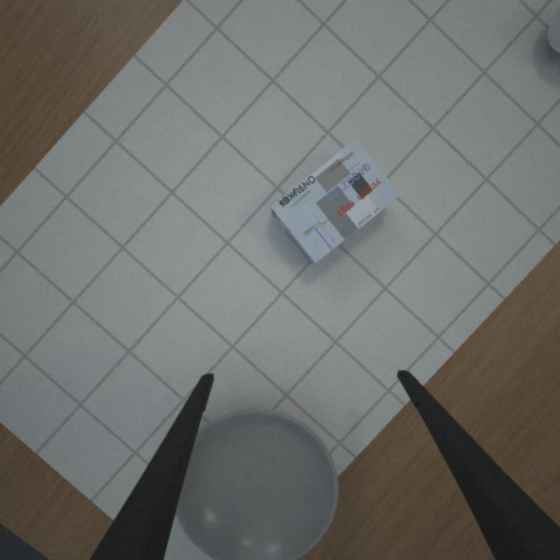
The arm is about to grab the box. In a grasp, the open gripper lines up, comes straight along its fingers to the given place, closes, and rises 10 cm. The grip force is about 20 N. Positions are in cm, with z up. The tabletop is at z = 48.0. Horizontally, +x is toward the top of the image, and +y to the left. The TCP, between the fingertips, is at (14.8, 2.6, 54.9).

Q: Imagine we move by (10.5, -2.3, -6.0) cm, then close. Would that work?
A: Yes.

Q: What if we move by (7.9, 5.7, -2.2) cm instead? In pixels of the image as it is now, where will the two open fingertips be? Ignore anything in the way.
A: (130, 238) and (293, 236)

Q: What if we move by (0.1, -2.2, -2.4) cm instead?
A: (257, 359) and (415, 357)
